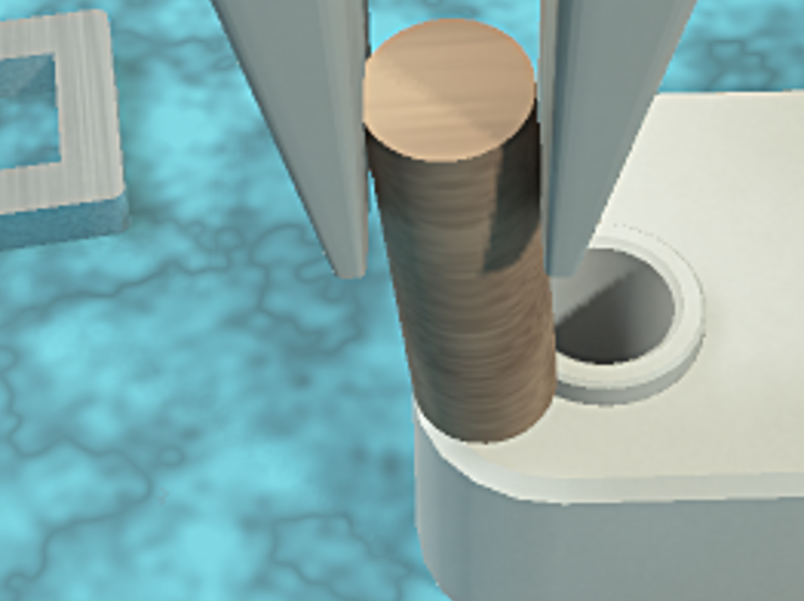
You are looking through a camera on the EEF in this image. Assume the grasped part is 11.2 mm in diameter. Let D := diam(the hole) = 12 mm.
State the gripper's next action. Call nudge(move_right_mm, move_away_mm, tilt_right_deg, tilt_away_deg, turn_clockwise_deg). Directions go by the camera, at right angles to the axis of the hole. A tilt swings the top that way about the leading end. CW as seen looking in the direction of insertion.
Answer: nudge(8.8, 9.1, 4, 8, 0)
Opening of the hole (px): [601, 299]
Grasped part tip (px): [484, 378]
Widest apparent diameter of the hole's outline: 149 px
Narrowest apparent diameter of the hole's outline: 116 px
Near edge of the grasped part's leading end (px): [481, 443]
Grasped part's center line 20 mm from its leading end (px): [466, 236]
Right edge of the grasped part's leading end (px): [557, 379]
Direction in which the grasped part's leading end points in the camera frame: [0.07, 0.62, 0.79]
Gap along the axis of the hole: 0.0010 m
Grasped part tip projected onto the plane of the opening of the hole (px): [484, 385]
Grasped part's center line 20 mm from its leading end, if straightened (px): [487, 206]
